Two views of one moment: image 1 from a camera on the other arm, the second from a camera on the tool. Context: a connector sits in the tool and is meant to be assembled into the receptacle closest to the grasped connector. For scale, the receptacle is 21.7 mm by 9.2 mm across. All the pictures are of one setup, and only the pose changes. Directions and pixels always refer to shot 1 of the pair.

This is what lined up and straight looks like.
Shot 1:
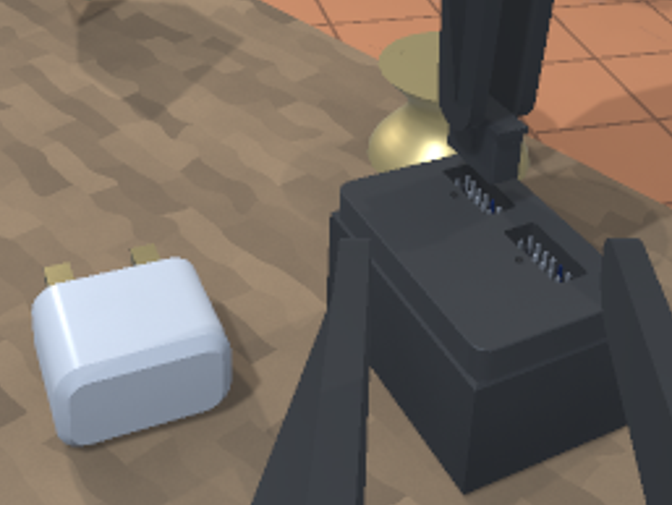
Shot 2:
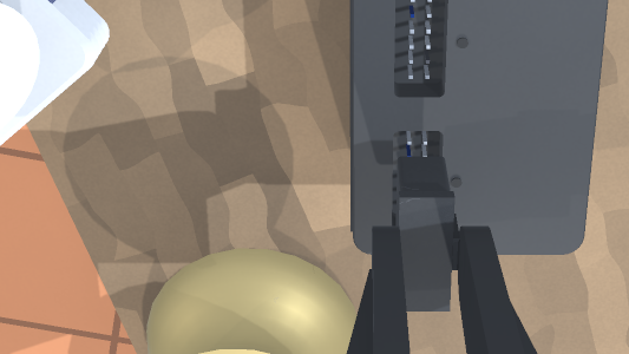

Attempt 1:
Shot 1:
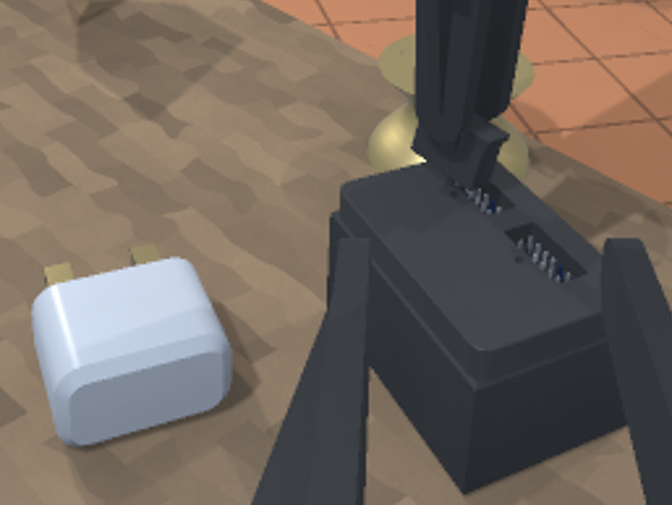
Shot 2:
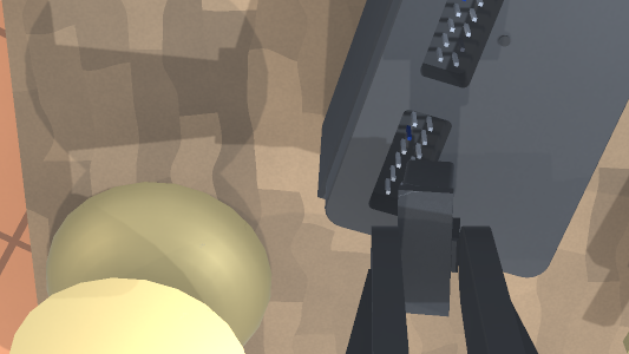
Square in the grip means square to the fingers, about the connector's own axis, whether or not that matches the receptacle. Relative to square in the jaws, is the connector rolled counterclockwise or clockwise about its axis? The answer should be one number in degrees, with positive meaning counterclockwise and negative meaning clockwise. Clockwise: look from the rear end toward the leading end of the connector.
0

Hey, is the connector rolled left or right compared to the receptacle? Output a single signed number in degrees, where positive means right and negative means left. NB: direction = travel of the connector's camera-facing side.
18

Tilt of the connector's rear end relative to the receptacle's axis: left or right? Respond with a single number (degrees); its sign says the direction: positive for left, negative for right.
-10

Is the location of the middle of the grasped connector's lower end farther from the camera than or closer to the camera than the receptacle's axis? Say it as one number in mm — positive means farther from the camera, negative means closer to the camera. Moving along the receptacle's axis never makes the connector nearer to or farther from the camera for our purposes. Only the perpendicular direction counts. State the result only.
1.5
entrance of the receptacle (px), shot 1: [478, 188]
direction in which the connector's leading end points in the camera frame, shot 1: [-0.24, 0.90, 0.37]
